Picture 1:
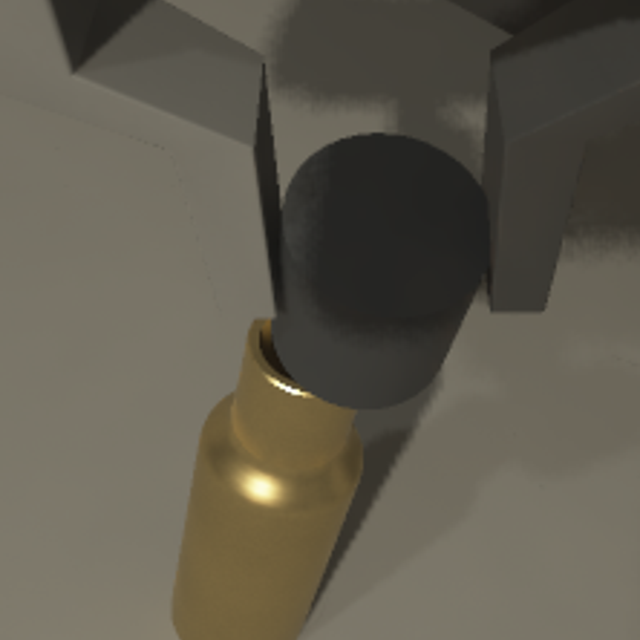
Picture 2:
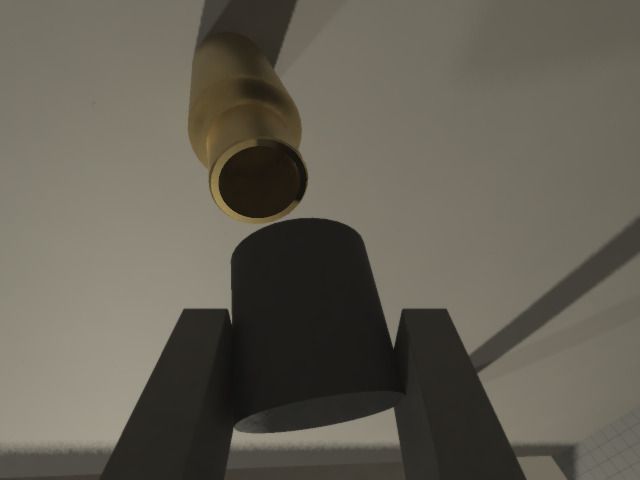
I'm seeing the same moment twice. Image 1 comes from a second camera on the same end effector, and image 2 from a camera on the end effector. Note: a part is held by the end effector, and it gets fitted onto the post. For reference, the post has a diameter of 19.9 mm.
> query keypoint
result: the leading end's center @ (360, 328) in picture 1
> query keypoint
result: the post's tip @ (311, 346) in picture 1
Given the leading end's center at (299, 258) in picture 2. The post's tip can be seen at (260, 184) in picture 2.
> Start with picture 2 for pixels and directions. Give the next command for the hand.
Swing the part's back end 8 degrees right and 15 degrees closer to the camera, pivoting on its leading end. Shift the part 3 mm left and 9 mm closer to the camera. Then slide it straight on.
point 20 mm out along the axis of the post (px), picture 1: (337, 251)
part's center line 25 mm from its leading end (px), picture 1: (387, 231)
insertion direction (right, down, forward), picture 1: [-0.24, 0.62, 0.75]
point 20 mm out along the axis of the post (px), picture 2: (276, 245)
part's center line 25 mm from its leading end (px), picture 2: (319, 399)
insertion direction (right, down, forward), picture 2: [-0.25, -0.61, 0.75]
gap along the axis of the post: 14 mm
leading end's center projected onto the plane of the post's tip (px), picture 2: (285, 216)
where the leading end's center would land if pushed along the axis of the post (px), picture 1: (339, 392)

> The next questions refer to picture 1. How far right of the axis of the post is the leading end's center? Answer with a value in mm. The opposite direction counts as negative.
6

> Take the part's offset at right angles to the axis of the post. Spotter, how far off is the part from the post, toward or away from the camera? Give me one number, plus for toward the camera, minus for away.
+8 mm
